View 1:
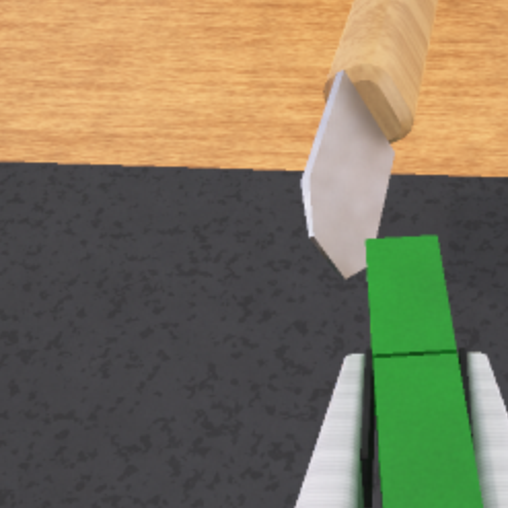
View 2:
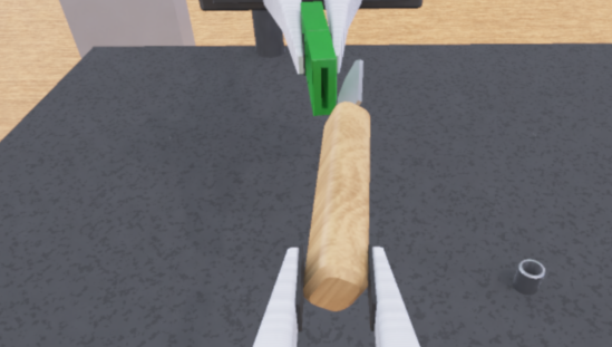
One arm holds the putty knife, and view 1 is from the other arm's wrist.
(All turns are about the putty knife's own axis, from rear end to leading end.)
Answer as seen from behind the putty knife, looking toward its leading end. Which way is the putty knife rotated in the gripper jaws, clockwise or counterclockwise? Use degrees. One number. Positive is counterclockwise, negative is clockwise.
-28
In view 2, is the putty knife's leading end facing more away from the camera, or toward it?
away
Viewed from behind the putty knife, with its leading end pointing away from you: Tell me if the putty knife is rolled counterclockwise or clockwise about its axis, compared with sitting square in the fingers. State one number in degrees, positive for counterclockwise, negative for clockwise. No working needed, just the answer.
-28
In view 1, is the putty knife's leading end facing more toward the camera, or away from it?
toward
